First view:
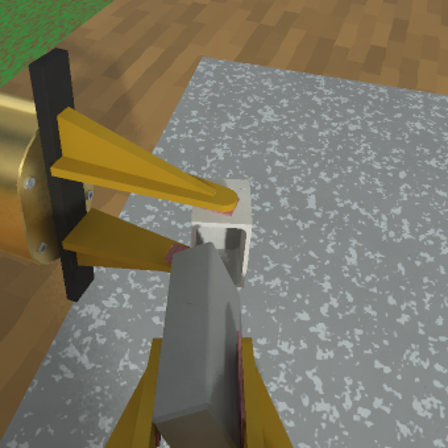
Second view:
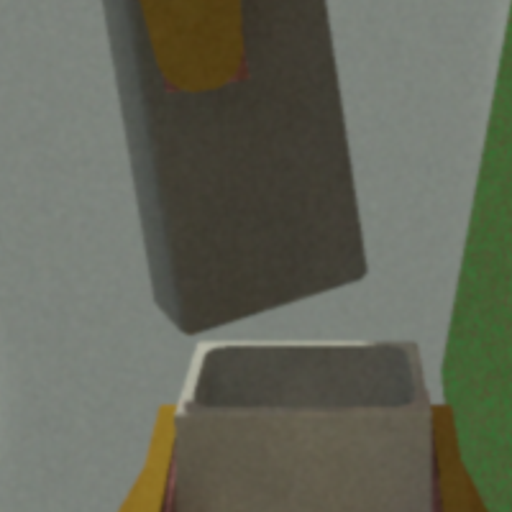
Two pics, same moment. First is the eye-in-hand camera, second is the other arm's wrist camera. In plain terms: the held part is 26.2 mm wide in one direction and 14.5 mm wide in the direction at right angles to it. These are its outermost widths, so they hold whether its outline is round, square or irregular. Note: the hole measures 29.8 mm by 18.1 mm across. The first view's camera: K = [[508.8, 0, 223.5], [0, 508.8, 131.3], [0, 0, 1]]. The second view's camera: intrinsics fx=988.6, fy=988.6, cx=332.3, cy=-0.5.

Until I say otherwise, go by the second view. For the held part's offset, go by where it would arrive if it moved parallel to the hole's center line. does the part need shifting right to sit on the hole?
yes
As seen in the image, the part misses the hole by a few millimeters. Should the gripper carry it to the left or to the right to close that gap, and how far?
To the right, 5.9 mm
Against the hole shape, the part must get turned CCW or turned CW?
CW
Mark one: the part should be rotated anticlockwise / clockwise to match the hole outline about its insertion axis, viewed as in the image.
clockwise
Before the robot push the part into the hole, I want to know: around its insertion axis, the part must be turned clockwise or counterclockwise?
Clockwise
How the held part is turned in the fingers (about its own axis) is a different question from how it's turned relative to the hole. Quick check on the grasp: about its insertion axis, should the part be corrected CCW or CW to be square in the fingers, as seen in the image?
CW
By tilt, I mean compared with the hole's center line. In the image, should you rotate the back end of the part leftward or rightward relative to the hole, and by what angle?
Rightward, 9°
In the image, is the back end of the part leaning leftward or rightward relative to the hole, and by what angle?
Leftward, 9°
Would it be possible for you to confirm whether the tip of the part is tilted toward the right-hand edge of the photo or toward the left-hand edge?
It is tilted toward the right-hand edge.
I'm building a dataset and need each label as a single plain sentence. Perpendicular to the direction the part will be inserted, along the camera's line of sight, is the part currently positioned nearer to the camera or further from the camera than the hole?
It is positioned nearer to the camera.
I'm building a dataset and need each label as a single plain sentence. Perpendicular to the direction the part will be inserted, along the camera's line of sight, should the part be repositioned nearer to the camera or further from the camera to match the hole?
It should be repositioned further from the camera.
